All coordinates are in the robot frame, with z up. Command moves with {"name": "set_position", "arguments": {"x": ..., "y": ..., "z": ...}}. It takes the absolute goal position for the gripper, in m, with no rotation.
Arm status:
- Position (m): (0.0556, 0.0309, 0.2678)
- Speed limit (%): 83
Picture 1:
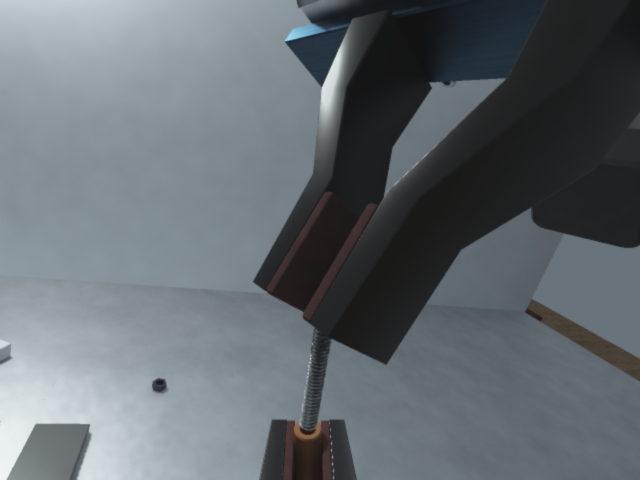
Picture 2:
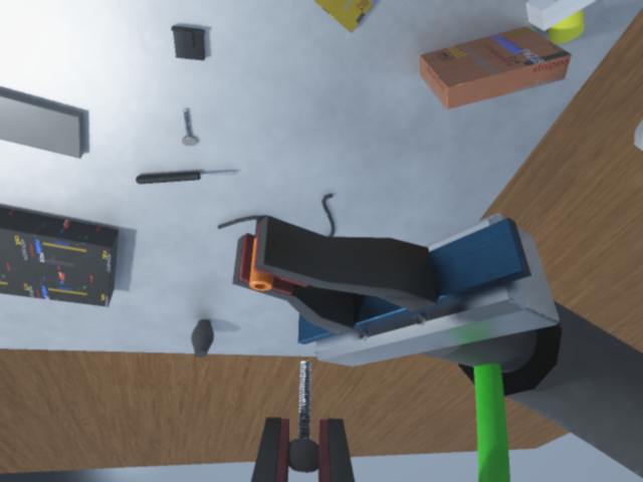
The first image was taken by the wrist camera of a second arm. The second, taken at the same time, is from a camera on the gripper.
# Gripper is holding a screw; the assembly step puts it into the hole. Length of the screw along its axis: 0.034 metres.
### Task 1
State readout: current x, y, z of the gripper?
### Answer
(0.0556, 0.0309, 0.2678)
